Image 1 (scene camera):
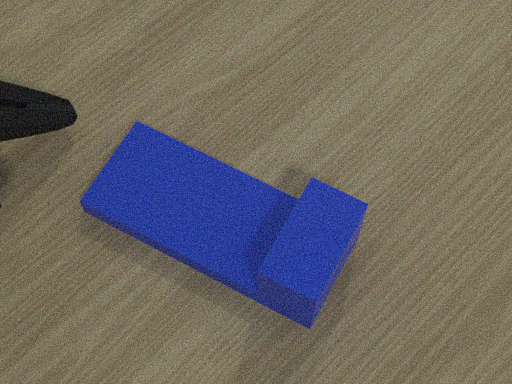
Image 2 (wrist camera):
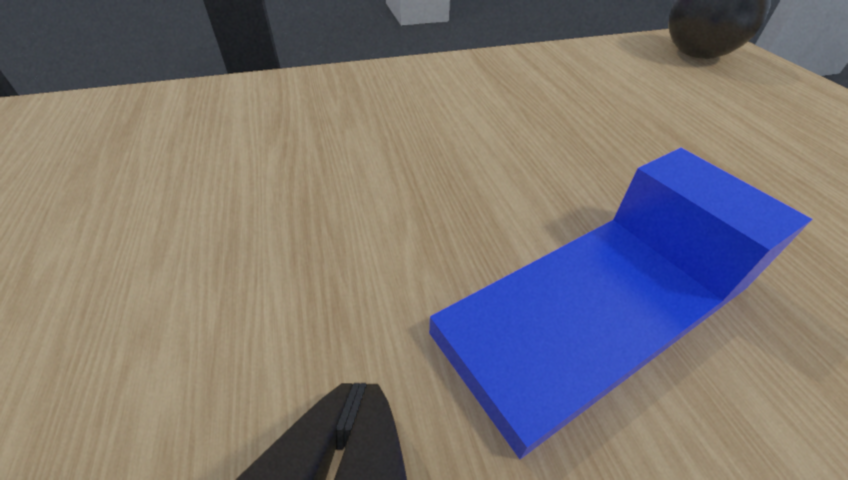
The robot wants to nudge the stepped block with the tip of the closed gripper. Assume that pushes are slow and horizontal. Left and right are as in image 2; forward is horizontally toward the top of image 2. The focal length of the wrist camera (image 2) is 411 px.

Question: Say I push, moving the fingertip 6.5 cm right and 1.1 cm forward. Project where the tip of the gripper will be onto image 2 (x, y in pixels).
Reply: (571, 357)

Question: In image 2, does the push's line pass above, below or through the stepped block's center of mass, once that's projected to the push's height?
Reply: Below it

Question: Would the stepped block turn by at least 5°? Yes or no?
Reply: Yes

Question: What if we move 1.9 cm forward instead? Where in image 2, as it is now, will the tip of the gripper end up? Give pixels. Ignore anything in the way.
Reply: (366, 334)

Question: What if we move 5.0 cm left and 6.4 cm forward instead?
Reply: (252, 232)

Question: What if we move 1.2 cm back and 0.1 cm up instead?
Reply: (355, 434)

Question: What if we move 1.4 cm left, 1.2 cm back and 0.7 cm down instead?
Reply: (307, 442)

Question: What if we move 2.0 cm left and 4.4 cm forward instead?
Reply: (317, 273)
